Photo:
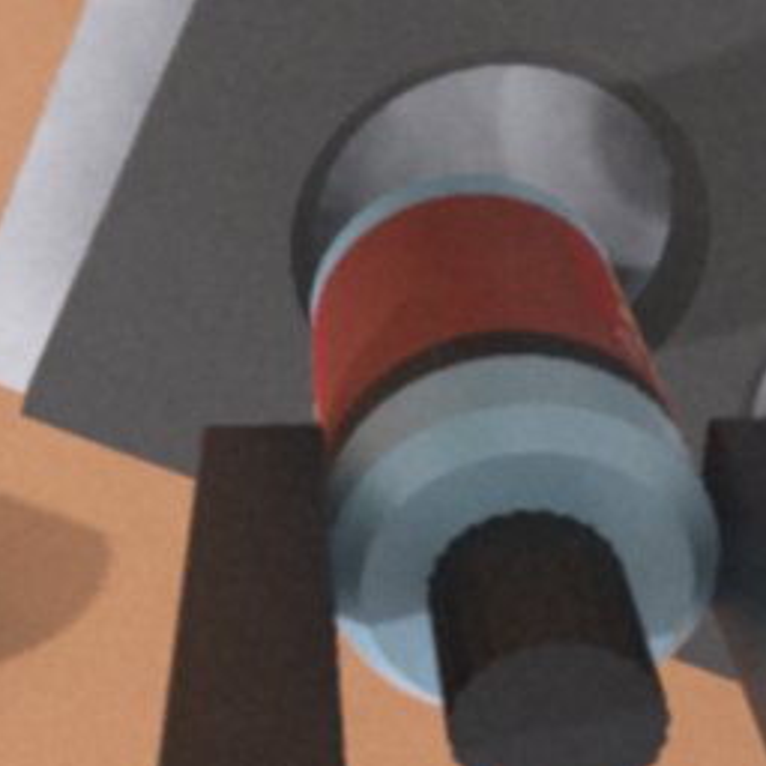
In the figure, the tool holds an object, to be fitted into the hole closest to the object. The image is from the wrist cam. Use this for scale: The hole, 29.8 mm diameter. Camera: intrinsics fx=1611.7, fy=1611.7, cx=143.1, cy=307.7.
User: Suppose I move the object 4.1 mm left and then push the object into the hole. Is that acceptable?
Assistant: No. That move goes the wrong way. Move the object 4.1 mm right. Then slide it straight in.
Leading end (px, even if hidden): (457, 298)
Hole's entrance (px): (497, 247)
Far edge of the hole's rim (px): (536, 398)
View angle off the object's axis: 28°
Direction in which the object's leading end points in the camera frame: [0.06, -0.47, 0.88]
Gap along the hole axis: 3.5 mm
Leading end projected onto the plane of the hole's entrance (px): (453, 279)
